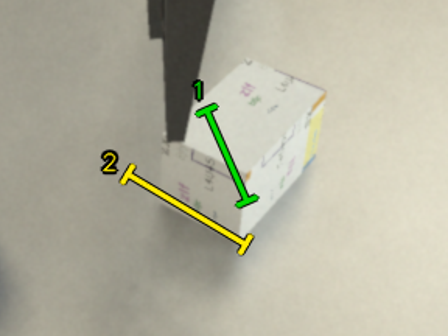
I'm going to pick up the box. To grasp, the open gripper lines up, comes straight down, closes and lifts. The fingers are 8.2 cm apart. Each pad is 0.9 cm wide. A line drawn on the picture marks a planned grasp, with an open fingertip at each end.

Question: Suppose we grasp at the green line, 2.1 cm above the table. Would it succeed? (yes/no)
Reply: no
